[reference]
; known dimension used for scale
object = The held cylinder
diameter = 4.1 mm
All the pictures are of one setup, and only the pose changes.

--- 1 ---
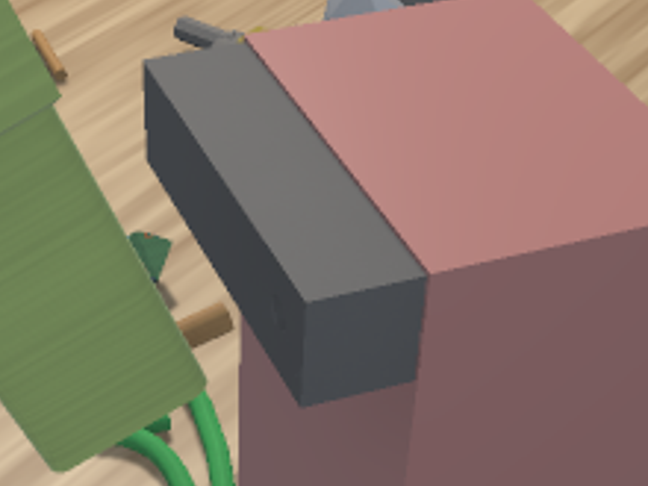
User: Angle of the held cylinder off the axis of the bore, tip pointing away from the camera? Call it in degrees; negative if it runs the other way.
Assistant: -1.5
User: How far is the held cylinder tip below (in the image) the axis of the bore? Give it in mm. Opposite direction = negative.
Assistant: -1.0
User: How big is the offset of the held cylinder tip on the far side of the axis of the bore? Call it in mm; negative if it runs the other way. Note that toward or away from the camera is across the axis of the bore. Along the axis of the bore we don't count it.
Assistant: +0.6
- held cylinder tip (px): (226, 316)

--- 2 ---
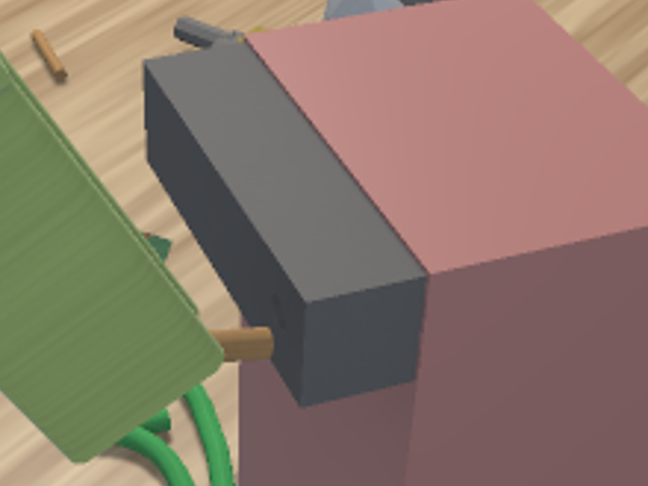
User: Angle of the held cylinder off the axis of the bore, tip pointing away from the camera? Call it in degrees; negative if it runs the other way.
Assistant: +7.9
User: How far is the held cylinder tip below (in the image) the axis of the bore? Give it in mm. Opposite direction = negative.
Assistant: +3.5
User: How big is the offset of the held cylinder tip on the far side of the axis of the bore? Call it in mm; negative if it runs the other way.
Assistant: -5.8
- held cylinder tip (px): (266, 343)

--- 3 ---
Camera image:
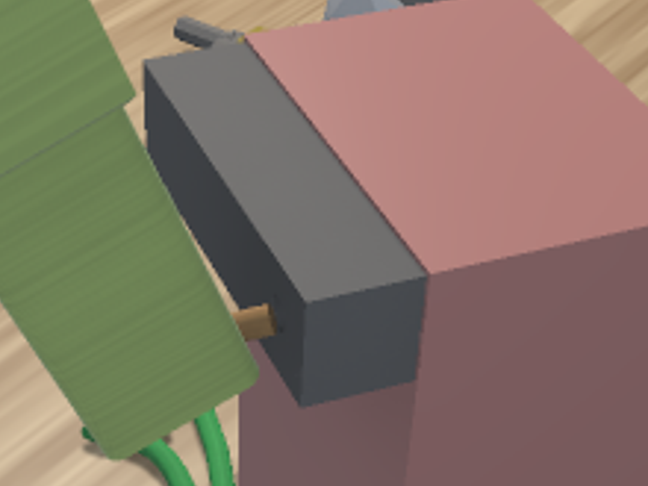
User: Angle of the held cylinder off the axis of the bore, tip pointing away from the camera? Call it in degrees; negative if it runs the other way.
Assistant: -29.5
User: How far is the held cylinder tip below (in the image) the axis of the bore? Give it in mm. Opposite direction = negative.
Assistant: +0.6
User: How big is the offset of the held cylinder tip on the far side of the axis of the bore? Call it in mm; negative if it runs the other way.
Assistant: -0.9
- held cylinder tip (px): (272, 319)

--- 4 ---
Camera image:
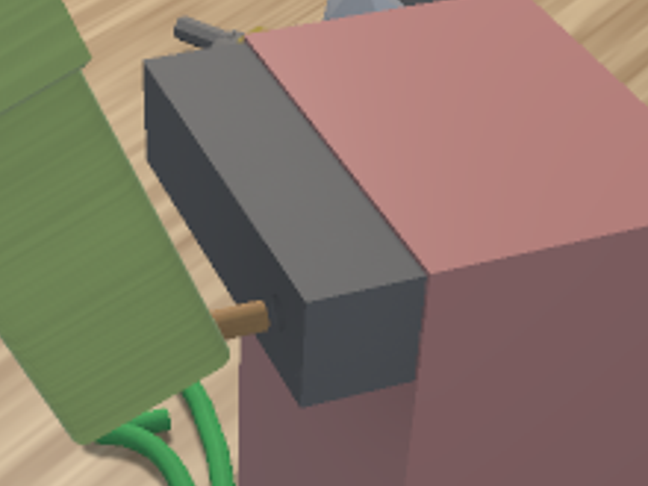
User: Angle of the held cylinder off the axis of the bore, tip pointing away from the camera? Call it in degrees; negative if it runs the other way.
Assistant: -0.1
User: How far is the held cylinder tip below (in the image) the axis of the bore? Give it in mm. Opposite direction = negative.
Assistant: -0.1
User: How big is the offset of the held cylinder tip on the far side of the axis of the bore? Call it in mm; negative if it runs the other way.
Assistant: -0.1
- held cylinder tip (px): (263, 315)

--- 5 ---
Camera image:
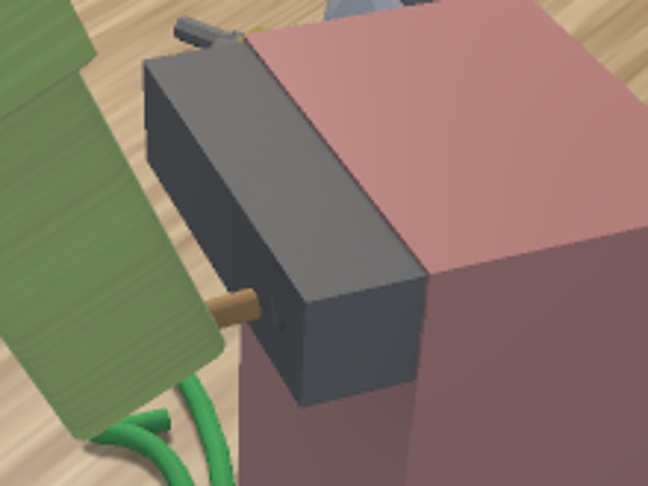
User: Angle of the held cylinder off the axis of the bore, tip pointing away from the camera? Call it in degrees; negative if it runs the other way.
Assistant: +3.0
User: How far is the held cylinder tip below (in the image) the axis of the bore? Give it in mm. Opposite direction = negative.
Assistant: -1.9
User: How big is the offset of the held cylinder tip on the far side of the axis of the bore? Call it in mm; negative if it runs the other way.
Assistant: +2.2
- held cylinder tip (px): (253, 303)
